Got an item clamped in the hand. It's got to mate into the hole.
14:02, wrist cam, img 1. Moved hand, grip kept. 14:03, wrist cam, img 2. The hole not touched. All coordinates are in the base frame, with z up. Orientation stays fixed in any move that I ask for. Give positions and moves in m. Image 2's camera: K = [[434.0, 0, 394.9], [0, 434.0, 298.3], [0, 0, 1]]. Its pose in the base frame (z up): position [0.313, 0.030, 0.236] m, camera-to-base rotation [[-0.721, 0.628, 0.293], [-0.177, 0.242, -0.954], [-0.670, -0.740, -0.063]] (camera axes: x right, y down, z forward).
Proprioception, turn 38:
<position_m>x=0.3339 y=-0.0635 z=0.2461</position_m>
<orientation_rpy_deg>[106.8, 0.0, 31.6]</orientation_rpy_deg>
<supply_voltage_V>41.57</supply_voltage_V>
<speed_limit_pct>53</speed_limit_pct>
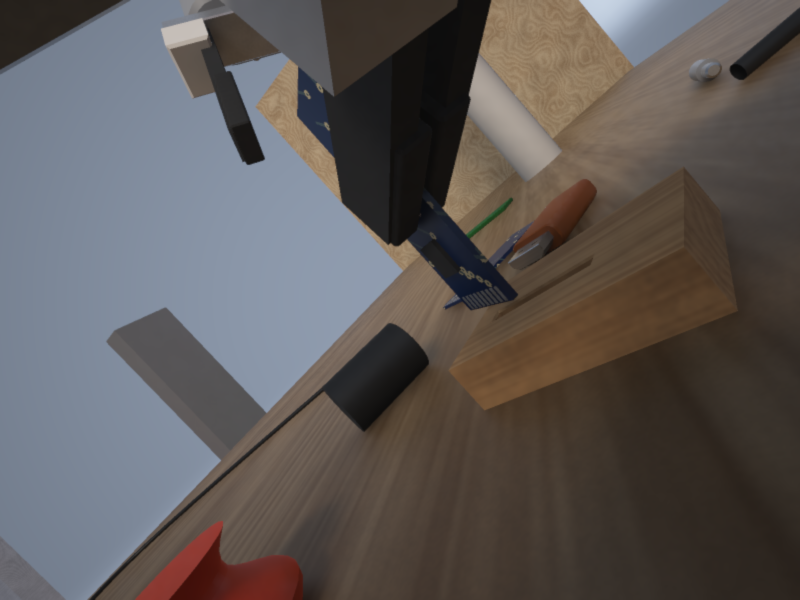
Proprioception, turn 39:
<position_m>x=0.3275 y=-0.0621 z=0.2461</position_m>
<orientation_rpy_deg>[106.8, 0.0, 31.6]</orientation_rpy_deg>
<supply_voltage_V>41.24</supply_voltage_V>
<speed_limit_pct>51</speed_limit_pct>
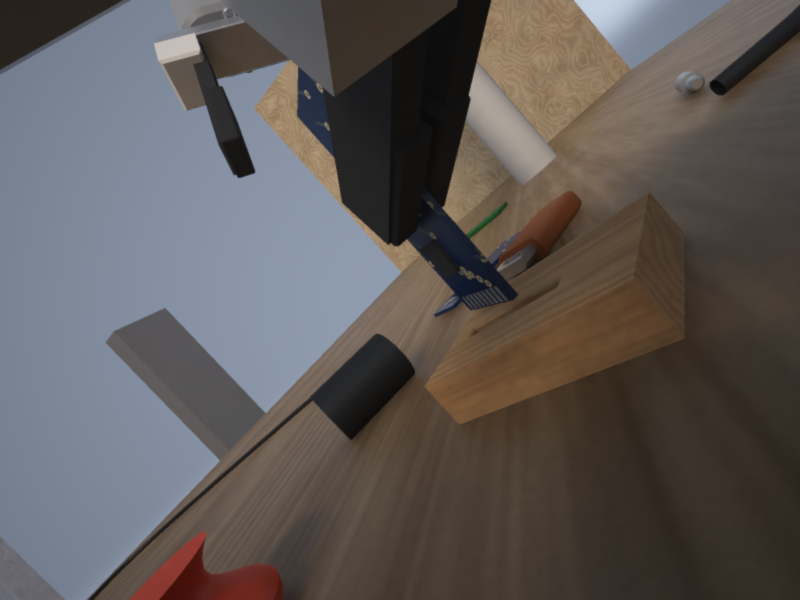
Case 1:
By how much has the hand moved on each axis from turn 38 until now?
x=-0.0064 y=0.0014 z=0.0000

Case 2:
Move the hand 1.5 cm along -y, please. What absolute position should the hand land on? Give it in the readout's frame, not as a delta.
x=0.3275 y=-0.0771 z=0.2461
